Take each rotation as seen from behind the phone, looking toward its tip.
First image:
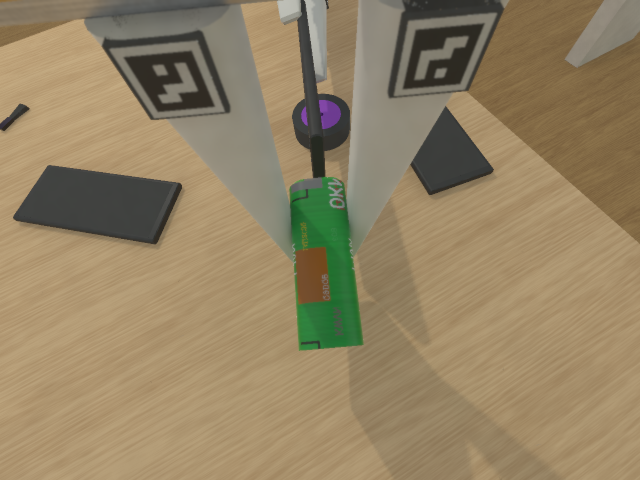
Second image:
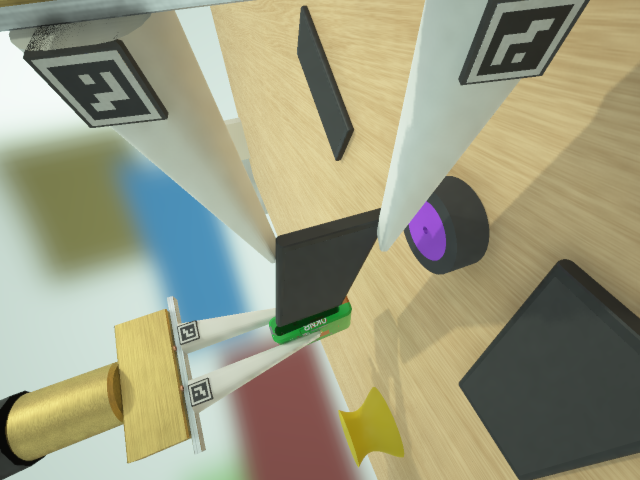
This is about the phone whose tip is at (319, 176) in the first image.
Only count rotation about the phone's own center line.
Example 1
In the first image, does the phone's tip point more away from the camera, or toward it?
toward
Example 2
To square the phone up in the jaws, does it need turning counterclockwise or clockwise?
clockwise
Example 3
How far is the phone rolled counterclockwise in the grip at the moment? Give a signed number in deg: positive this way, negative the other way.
17
